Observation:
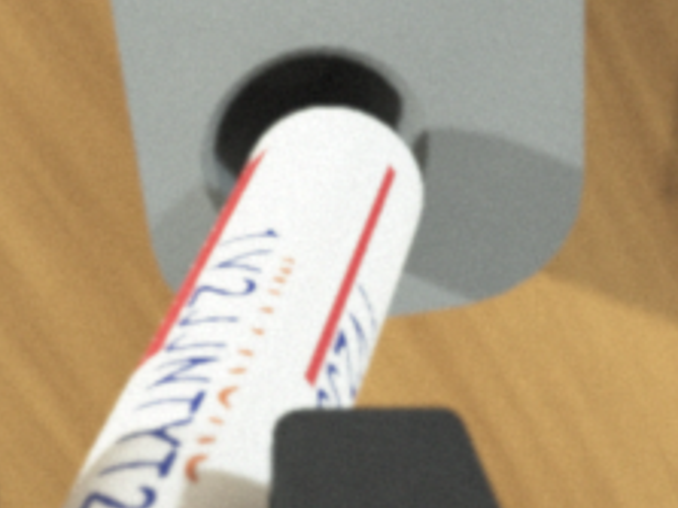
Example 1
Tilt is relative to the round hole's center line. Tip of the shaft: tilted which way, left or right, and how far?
17° to the right
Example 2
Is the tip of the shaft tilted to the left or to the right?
The tip is tilted to the right.
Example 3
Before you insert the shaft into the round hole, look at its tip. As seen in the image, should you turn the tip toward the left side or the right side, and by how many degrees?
The left side, 17 degrees
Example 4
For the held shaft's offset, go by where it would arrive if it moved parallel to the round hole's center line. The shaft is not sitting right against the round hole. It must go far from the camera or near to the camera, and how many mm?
Near to the camera, by 0.9 mm.
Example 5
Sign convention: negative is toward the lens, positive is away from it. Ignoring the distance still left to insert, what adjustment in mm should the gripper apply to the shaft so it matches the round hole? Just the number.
-0.9
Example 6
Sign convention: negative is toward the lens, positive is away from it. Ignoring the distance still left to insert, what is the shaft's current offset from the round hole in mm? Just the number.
0.9
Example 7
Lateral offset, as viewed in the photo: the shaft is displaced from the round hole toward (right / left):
Right
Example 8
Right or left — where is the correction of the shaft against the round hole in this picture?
Left
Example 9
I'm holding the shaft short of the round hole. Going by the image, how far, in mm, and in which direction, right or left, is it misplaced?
1.3 mm, right
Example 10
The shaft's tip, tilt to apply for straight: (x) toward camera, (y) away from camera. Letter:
x
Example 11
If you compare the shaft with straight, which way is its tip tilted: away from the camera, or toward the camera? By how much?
Away from the camera, 6 degrees
